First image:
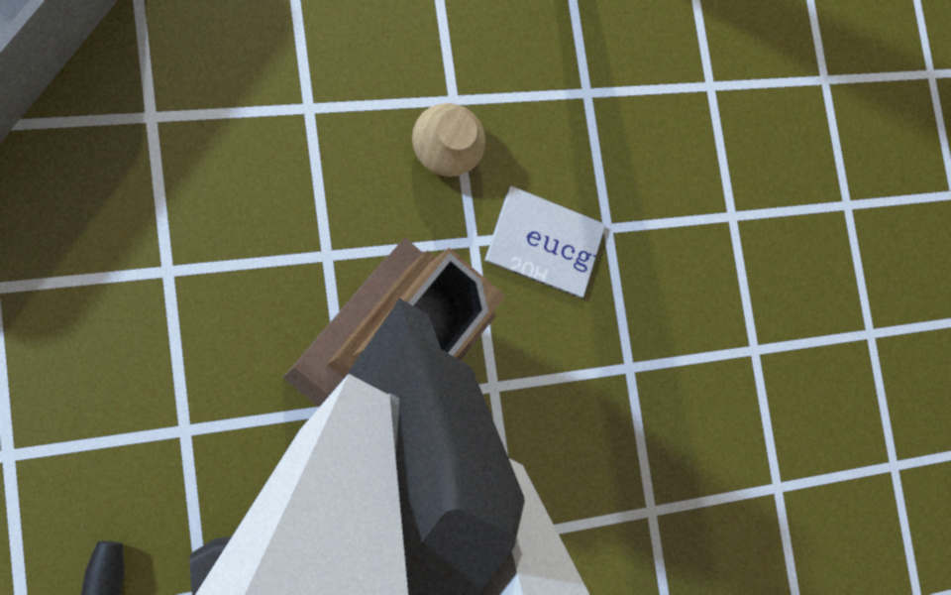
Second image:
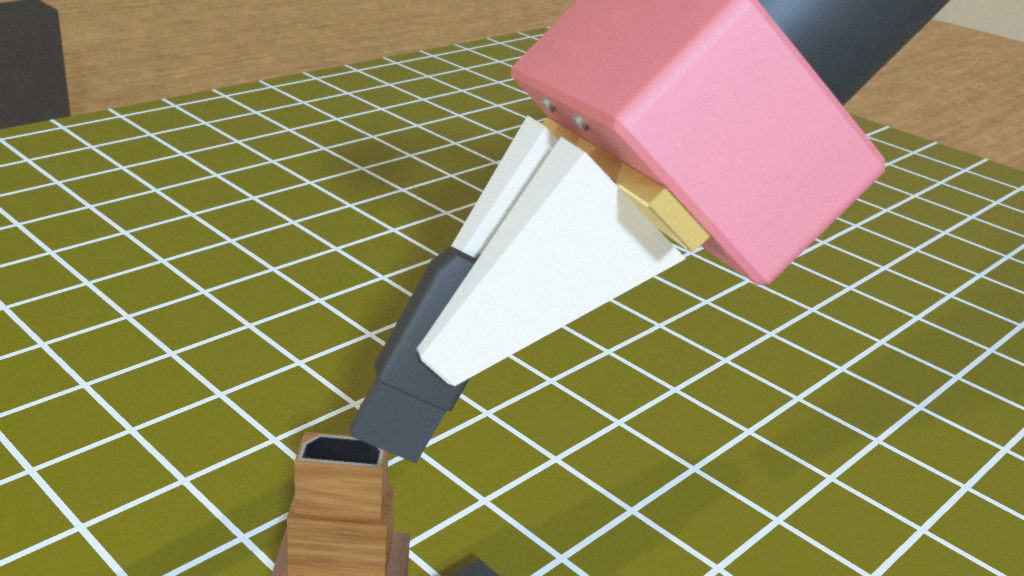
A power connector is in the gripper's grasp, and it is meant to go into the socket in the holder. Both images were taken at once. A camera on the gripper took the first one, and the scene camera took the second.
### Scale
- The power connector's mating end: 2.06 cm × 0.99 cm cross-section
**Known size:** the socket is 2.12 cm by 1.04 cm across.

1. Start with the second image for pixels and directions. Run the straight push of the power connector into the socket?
No. Tilt the power connector's tail end 26° left and 14° to the near side, pivoting on its tip. Roll it 10° clockwise, as seen from its tail end. Shift the power connector 11 mm left and 4 mm to the far side. Then guide it straight in.
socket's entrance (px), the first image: (436, 322)
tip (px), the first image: (390, 358)
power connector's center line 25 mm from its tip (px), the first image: (407, 433)
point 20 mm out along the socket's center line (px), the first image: (462, 309)
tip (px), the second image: (381, 442)
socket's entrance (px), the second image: (342, 450)
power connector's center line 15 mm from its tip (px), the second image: (407, 397)
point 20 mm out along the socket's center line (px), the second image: (343, 392)
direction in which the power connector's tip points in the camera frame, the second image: [-0.49, 0.86, 0.16]
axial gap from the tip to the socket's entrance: 6 mm
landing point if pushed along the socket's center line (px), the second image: (381, 459)
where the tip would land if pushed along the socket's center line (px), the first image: (384, 360)
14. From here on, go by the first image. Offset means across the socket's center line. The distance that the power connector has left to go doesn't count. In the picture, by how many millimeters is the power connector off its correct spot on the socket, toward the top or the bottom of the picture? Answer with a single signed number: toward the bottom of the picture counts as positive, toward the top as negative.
+7 mm
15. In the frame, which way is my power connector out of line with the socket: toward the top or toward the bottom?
bottom
